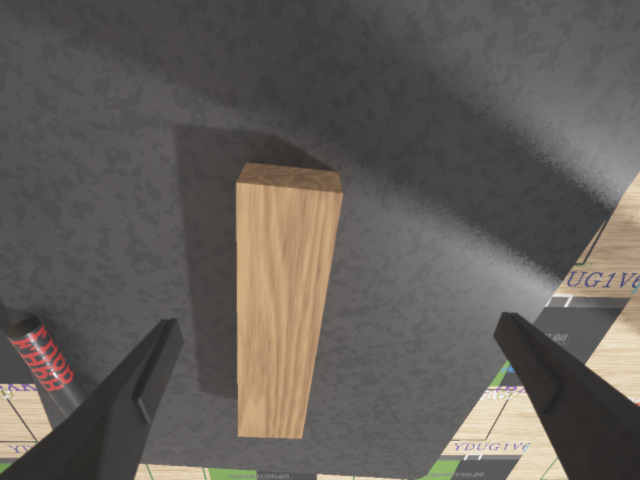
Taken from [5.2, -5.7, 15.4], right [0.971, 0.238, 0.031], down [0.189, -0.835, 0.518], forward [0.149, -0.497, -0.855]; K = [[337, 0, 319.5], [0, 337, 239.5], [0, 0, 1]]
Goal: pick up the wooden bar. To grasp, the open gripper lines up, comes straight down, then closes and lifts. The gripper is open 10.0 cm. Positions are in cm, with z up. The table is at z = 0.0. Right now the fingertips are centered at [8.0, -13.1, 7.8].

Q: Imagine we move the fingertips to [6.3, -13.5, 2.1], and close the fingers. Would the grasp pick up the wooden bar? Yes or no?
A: Yes

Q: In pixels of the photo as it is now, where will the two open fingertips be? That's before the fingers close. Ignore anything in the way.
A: [182, 237] and [399, 234]

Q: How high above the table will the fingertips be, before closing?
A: 2.1 cm
